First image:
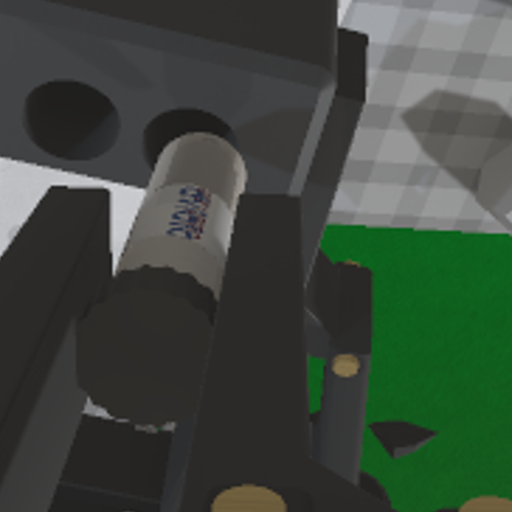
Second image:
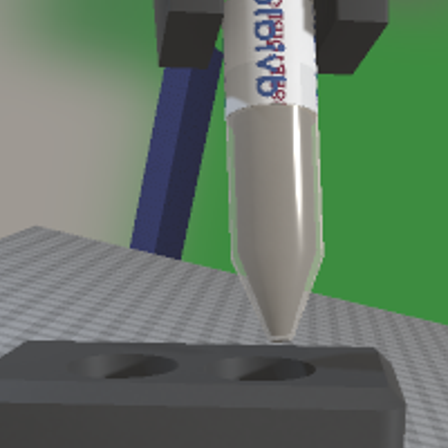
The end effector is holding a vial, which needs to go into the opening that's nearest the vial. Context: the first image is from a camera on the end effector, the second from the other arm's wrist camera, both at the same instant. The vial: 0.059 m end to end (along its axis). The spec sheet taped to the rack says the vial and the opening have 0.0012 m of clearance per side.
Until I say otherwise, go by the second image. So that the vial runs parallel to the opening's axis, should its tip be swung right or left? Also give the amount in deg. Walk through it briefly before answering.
Tip at (280, 341)
30 mm back along its center line: (271, 110)
If it were straight, that would be at (283, 96)
The difference has a component of 11.7 px left
At about 7.99 px/mm, that's 11.7 / 7.99 = 1.5 mm
Its tail end leans asin(1.5 / 30) = 3° that way, so its tip points right
So: 3° left

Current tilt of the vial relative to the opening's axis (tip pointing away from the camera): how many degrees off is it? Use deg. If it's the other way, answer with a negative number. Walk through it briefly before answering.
If it were straight, the vial would be seen about 79° from end-on
It's seen about 96° from end-on
Its tail end leans 96 - 79 = 17° away from the camera, so its tip points toward the camera
So: -17

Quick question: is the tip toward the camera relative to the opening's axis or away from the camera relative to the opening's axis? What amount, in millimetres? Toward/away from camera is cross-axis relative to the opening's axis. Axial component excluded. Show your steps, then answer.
The second image: tip at (280, 341), opening at (260, 368)
The first image: tip at (208, 147), opening at (189, 148)
Let g be the gap along the axis, d the offset away from the second image's camera, and s the offset to the right in the second image
s ≈ 2.5 mm
In the second image it looks 3.5 mm out along the axis: 0.98 g + 0.22 d = 3.5
In the first image it looks -0.6 mm out along the axis: 0.62 g - 0.79 d + 0.01 s = -0.6
Solving: g = 2.9 mm, d = 3.1 mm
So: 3.1 mm away

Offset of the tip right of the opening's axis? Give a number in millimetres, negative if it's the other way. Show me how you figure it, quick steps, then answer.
Tip at (280, 341), opening at (260, 368)
Gap along the axis ≈ 2.9 mm
Pushed straight in, it lands at (280, 363)
Its miss has a component of 20.0 px right
Scale that way ≈ 7.84 px/mm
Offset = 20.0 / 7.84 = 2.6 mm
So: 2.6
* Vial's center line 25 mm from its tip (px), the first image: (188, 218)
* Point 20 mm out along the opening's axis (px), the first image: (172, 241)
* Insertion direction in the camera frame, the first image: [0.05, -0.58, 0.81]
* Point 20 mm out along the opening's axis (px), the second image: (261, 206)
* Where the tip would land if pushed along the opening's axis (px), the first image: (210, 134)
